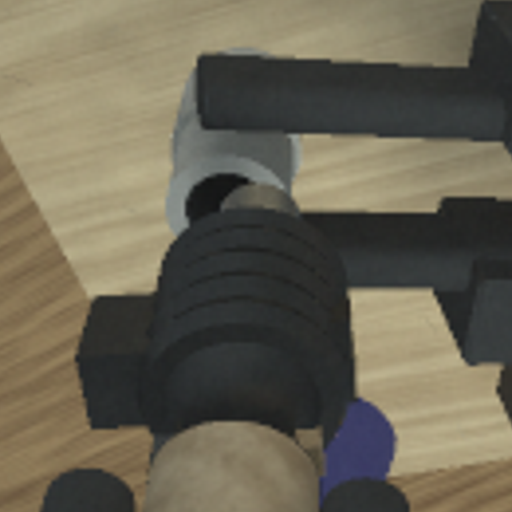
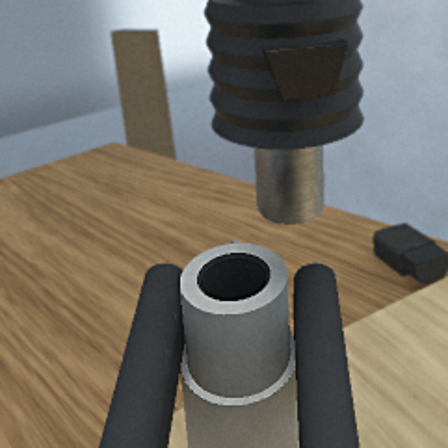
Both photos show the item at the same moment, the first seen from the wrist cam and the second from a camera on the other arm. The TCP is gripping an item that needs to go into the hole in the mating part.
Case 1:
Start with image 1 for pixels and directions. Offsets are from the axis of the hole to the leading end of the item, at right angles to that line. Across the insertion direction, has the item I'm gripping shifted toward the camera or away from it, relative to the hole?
It has shifted toward the camera.
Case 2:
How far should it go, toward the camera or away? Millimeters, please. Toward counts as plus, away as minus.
-11.9 mm
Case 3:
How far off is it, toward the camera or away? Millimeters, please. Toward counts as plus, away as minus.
+11.9 mm
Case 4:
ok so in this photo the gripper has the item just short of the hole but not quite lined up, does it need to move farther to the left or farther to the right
farther to the left
